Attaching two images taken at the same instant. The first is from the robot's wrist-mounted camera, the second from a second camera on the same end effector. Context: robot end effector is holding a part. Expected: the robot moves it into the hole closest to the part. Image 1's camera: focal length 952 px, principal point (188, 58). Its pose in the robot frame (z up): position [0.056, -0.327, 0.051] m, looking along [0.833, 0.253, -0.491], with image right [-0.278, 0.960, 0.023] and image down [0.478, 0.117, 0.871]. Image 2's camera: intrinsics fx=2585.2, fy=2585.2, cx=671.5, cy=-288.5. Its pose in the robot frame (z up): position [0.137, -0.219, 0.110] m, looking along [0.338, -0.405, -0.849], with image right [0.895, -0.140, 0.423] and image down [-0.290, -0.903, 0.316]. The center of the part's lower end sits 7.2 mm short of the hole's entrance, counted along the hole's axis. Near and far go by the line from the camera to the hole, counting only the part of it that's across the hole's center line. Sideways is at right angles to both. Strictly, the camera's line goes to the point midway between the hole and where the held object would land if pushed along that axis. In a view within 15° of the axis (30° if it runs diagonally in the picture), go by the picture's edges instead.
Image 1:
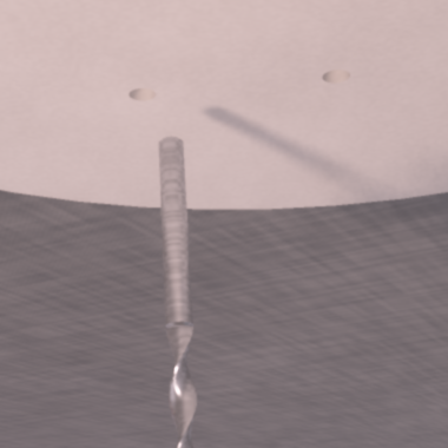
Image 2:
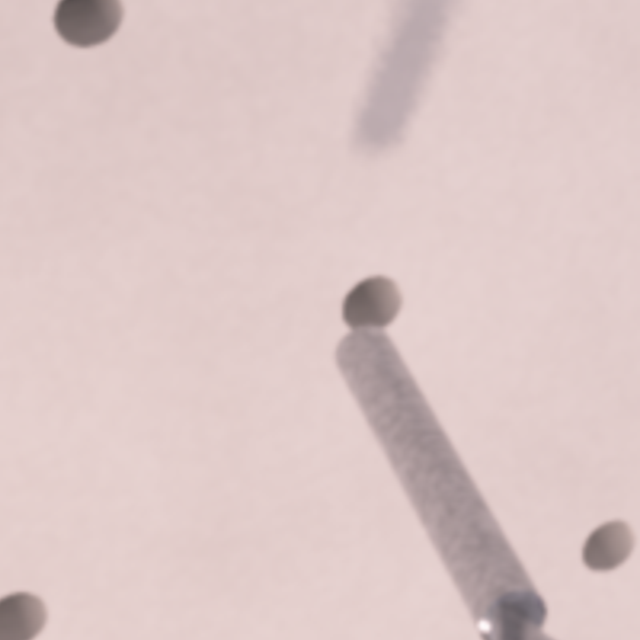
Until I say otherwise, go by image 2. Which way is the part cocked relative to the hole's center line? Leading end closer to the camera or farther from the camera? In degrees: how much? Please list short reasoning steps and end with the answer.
If it were straight, the part would be seen about 38° from end-on
It's seen about 36° from end-on
Its tail end leans 38 - 36 = 2° closer to the camera, so its leading end points farther from the camera
So: farther, 2°
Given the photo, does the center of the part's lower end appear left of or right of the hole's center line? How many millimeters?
left, 1.6 mm
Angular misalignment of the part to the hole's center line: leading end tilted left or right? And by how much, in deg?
right, 1°
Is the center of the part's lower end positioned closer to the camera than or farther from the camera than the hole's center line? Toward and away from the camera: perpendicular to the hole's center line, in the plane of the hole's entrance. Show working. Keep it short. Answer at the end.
Image 2: leading end at (361, 349), hole at (372, 304)
Image 1: leading end at (170, 140), hole at (142, 94)
Let g be the gap along the axis, d the offset away from image 2's camera, and s the offset to the right in image 2
s ≈ -1.6 mm
In image 2 it looks 1.5 mm out along the axis: 0.6 g + 0.8 d + 0.01 s = 1.5
In image 1 it looks 5.6 mm out along the axis: 0.89 g + 0.01 d + 0.46 s = 5.6
Solving: g = 7.2 mm, d = -3.5 mm
So: closer
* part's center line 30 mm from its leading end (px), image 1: (182, 397)
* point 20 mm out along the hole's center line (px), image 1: (142, 247)
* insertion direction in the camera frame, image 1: [-0.02, -0.87, 0.49]
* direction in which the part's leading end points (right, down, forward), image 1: [-0.05, -0.86, 0.51]
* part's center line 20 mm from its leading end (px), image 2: (495, 587)
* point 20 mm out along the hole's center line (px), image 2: (511, 522)
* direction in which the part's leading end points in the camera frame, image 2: [-0.39, -0.30, 0.87]
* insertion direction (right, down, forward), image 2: [-0.42, -0.32, 0.85]
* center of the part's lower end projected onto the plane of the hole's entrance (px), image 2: (317, 277)
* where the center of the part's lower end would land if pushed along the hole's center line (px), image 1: (169, 88)
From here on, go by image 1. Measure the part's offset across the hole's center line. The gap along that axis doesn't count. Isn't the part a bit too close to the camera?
Yes
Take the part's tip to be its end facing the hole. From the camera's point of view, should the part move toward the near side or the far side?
Toward the far side.
